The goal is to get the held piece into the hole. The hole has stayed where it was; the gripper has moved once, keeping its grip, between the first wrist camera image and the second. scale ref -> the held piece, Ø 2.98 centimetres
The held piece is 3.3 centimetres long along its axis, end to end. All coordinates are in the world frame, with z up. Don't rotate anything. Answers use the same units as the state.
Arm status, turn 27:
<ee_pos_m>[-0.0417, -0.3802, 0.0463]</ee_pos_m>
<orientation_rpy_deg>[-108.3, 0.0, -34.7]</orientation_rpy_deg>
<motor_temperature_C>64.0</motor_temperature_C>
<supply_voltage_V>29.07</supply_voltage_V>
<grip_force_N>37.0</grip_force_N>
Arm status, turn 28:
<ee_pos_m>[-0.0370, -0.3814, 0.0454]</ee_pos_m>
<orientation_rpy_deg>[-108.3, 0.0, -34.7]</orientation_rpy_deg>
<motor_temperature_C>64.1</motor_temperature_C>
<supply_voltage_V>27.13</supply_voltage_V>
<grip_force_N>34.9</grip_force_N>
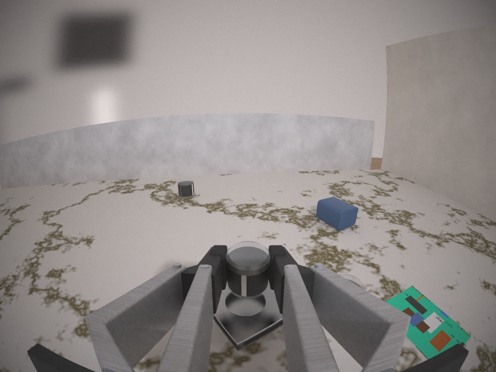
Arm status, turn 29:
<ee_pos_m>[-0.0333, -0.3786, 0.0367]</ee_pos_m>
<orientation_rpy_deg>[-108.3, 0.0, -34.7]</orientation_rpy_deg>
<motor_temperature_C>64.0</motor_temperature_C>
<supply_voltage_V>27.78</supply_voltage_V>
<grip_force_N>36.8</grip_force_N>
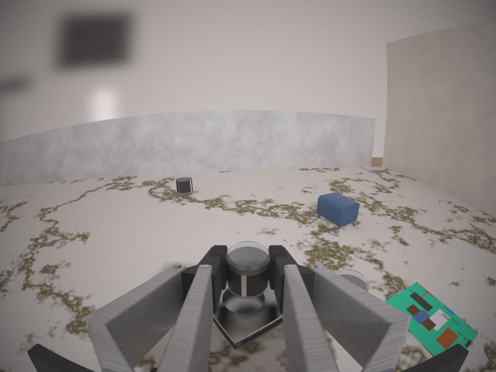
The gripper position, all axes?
[-0.0333, -0.3786, 0.0367]
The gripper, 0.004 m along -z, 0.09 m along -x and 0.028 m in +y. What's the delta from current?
[-0.0900, 0.0280, -0.0040]
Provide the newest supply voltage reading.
27.78 V
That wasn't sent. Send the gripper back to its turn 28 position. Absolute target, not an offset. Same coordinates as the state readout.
[-0.0370, -0.3814, 0.0454]
